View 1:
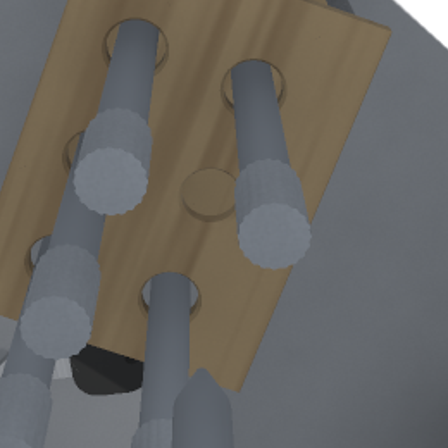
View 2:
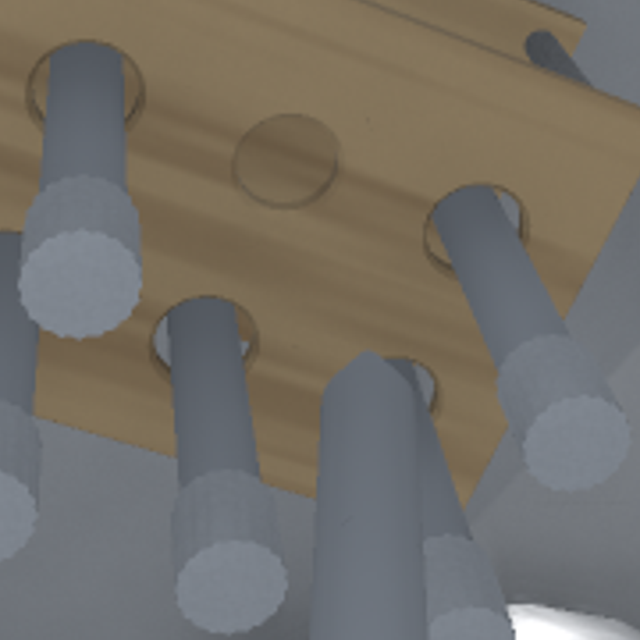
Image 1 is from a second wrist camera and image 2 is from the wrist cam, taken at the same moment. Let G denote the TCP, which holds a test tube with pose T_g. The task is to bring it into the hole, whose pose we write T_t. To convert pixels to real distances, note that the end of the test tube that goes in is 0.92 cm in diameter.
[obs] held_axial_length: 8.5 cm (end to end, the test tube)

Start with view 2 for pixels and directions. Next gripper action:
Tilt the test tube's back end 8.4° right and 3.1° farther from the camera, pivoting on its tip. Move the test tube 2.9 mm left and 3.2 mm closer to the camera. Then guide it straight in.
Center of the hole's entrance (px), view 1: x=210, y=197
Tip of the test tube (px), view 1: x=201, y=374
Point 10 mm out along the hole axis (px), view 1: x=211, y=227
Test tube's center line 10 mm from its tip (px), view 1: x=202, y=419
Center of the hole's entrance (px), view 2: x=288, y=166
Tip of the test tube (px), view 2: x=368, y=360
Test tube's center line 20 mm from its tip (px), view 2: x=368, y=476
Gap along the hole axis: 42.4 mm
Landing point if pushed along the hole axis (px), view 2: x=316, y=182
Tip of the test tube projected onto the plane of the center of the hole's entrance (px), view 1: x=201, y=213
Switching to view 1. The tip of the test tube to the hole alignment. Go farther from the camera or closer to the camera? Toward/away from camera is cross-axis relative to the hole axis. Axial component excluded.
Closer
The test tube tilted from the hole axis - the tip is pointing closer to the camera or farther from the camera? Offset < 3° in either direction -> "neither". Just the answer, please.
Farther
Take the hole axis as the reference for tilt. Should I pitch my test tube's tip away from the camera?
No.
